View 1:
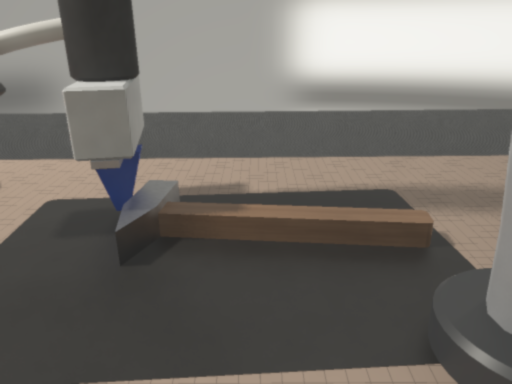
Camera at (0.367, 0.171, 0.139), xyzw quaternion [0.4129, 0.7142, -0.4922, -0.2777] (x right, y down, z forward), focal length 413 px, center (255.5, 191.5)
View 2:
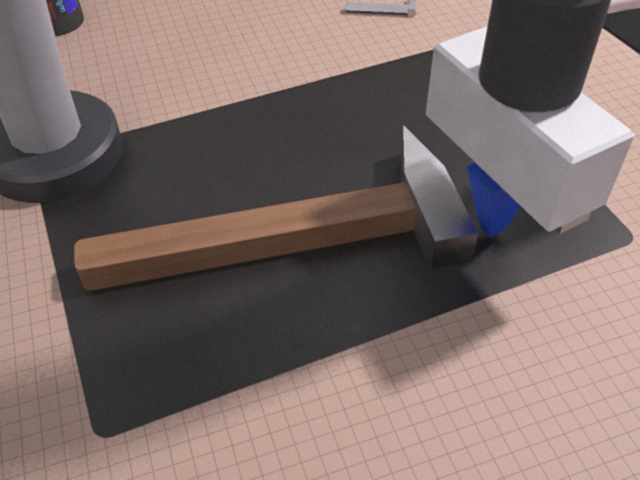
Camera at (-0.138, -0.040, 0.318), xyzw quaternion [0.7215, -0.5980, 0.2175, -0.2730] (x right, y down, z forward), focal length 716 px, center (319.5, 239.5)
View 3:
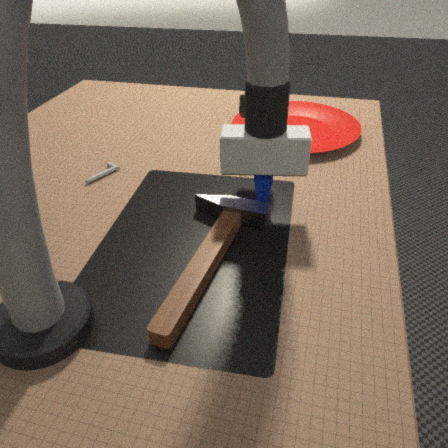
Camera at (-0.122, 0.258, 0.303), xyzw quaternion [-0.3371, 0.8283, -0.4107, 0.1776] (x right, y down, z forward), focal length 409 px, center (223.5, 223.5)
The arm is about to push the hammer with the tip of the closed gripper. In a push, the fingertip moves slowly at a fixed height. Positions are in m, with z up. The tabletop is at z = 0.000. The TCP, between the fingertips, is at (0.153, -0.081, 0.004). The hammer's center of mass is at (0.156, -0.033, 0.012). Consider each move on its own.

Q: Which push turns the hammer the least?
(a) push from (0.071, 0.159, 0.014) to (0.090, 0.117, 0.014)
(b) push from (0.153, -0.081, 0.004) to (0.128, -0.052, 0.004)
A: (a)

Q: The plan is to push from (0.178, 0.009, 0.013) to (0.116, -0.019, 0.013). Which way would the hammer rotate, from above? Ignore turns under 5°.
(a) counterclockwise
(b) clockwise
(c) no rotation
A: a

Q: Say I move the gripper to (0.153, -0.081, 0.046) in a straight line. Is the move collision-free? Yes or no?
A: Yes
